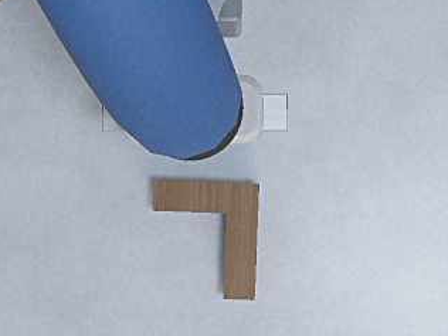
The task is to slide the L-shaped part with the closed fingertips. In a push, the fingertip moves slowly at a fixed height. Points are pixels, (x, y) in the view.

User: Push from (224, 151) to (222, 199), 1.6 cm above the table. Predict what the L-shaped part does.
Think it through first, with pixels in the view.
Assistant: In the view, it goes mostly down.
The center of mass is at (222, 223).
The push's line passes through the center of mass.
Pushing down, through the center of mass, slides it with almost no turn.
Answer: It slides along with almost no turn.
